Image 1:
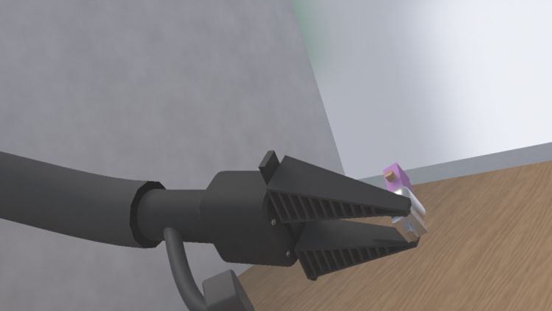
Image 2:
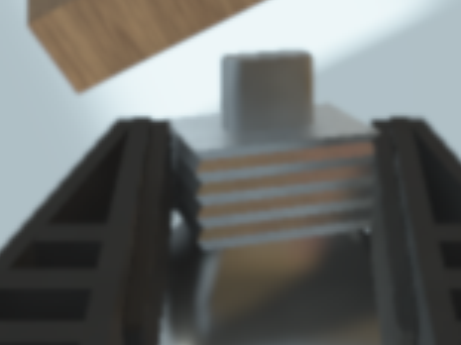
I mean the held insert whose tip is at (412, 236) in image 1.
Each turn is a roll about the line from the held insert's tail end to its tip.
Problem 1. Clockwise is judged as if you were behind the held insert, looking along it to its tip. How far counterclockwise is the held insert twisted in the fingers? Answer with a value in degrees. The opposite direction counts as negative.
-18
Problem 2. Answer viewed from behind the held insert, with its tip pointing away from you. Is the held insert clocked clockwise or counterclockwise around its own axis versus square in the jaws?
clockwise
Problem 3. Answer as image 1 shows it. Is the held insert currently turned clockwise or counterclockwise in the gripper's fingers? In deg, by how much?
18° counterclockwise
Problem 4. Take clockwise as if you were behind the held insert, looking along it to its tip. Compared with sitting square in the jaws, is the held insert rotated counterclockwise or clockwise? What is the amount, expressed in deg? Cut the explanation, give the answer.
18° clockwise
